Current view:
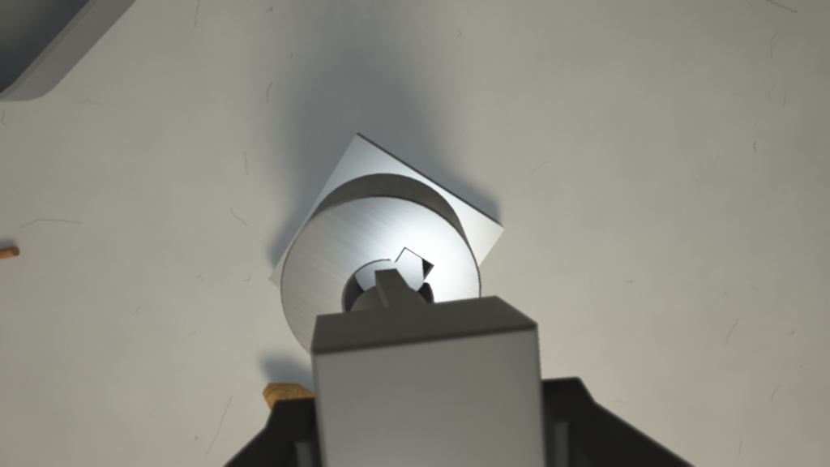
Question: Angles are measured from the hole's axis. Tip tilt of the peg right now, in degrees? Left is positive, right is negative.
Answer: +6°
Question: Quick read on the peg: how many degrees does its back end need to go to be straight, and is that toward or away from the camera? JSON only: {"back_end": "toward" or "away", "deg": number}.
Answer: {"back_end": "away", "deg": 11}
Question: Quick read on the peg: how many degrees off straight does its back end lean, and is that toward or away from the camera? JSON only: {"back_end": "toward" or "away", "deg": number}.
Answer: {"back_end": "toward", "deg": 11}
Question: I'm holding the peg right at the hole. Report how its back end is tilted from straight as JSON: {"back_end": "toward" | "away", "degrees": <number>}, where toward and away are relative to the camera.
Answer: {"back_end": "toward", "degrees": 11}
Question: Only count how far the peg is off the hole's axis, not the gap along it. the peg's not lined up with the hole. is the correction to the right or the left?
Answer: to the left
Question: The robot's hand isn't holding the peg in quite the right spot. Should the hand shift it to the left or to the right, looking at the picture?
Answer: It should shift it to the left.
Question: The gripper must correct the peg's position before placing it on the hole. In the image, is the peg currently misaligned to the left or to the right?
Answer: To the right
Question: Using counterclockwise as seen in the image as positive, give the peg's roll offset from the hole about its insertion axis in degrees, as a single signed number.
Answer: 37
